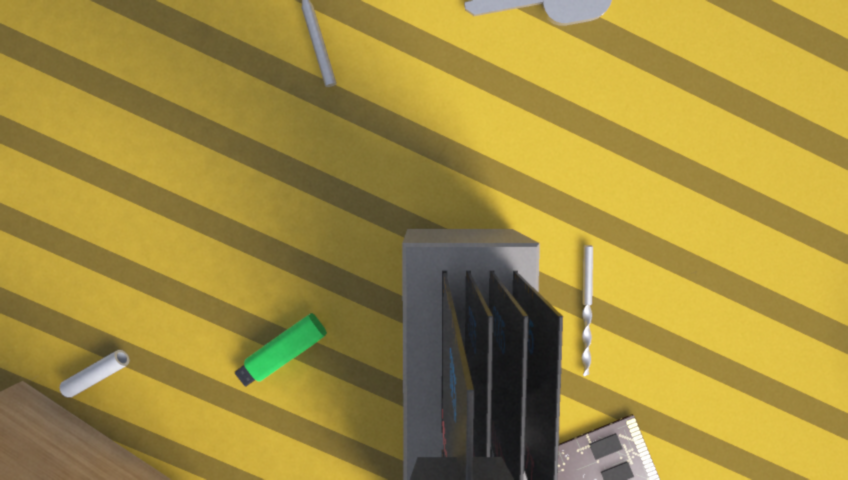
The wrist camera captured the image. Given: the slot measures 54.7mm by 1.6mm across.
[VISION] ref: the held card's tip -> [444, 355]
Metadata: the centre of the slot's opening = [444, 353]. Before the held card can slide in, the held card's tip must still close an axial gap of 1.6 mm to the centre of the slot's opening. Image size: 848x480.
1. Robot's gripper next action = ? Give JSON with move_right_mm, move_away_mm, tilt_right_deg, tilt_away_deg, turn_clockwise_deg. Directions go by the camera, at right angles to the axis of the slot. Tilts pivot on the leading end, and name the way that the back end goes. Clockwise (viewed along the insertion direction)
{"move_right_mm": 0.1, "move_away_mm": -0.1, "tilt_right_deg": 0, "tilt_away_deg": 0, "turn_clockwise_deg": 0}
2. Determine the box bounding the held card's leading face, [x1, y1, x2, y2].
[442, 277, 446, 430]
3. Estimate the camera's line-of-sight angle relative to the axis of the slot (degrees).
20°
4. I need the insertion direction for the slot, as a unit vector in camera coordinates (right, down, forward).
[0.00, -0.12, 0.99]
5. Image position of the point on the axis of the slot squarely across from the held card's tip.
[444, 355]
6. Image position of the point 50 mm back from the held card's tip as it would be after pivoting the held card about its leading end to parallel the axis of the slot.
[453, 436]
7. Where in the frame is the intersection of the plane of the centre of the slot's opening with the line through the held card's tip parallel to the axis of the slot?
[444, 353]
